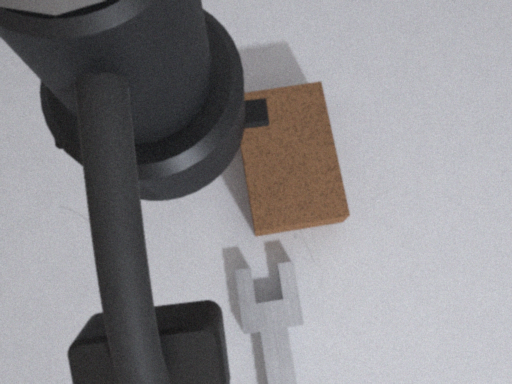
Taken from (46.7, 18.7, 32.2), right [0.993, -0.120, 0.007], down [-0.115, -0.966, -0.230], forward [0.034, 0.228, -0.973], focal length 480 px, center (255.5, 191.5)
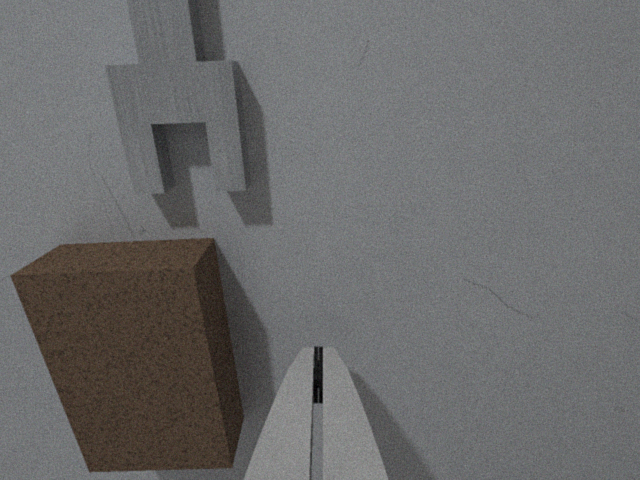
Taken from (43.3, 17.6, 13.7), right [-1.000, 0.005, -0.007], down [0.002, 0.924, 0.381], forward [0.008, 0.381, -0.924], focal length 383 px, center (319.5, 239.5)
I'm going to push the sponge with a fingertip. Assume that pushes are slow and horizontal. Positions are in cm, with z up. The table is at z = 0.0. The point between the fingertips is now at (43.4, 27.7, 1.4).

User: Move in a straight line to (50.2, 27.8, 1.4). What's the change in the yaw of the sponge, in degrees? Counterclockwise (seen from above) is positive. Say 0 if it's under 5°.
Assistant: 0
